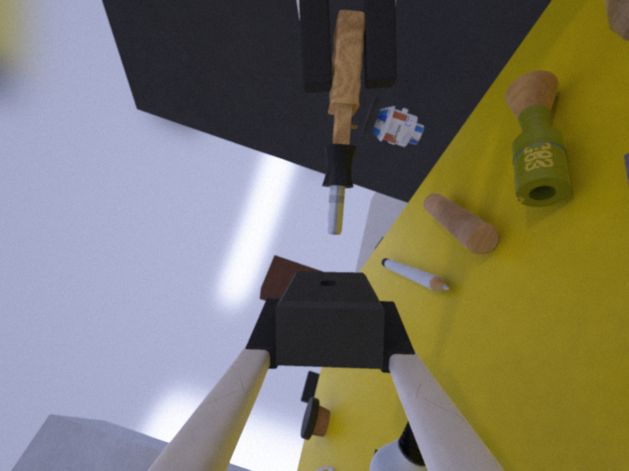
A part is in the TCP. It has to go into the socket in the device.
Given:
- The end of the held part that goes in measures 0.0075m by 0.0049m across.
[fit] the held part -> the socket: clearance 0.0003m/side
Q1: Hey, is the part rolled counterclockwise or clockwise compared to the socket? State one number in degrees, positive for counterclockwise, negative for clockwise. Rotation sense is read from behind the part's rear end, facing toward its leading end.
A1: 7
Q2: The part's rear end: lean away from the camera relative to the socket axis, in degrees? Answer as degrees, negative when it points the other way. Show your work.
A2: If it were straight, the part would be seen about 86° from end-on
It's seen about 86° from end-on
Its rear end leans 86 - 86 = 0°
So: 0
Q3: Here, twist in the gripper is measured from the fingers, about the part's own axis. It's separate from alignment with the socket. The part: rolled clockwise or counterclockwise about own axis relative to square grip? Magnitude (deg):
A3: counterclockwise, 7°
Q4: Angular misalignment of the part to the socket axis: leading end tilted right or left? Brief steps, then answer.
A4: Leading end at [333, 234]
50 mm back along its center line: [345, 82]
If it were straight, that would be at [335, 82]
The difference has a component of 9.1 px right
At about 3.06 px/mm, that's 9.1 / 3.06 = 3.0 mm
Its rear end leans asin(3.0 / 50) = 3° that way, so its leading end points left
So: left
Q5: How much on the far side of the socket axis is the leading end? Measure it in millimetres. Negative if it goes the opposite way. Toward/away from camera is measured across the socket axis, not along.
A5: -0.2
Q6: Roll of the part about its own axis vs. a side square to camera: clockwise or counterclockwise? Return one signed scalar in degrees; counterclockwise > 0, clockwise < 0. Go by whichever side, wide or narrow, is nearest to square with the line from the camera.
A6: 8
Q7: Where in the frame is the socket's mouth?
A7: [328, 283]
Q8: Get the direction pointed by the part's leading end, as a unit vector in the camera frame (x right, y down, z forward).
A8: [-0.07, 0.99, 0.08]
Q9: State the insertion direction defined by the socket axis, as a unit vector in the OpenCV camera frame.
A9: [-0.01, 1.00, 0.08]
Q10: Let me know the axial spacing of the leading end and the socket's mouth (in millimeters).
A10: 17.1 mm
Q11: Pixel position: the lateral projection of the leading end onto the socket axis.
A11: [328, 234]
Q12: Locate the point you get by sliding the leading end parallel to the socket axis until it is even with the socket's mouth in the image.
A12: [333, 283]
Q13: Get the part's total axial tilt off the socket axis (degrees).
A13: 3°
